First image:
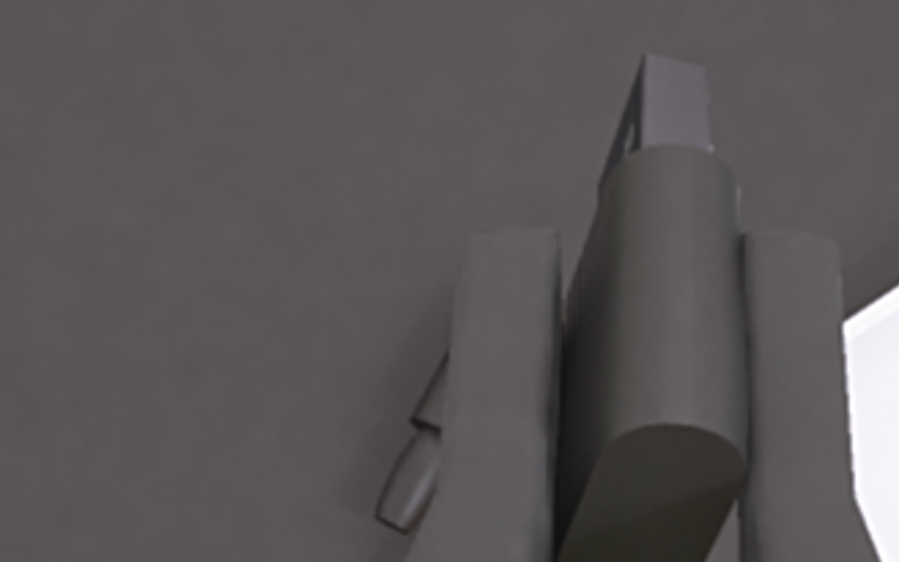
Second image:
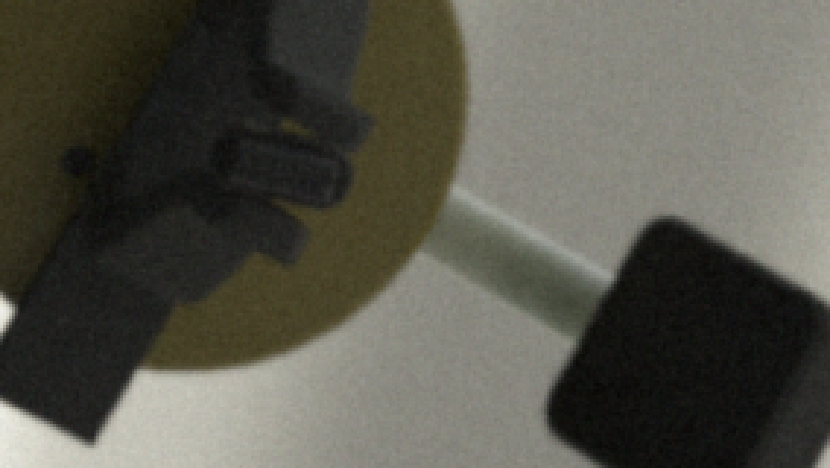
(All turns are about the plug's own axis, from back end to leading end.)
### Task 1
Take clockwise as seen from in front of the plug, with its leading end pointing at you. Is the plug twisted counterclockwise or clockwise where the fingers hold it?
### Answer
counterclockwise
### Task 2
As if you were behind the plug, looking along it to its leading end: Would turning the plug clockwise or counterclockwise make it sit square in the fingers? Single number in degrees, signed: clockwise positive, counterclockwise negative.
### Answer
-15
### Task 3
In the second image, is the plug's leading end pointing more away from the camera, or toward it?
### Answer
toward
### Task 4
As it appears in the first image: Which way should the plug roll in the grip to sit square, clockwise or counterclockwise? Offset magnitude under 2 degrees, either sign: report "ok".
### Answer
counterclockwise
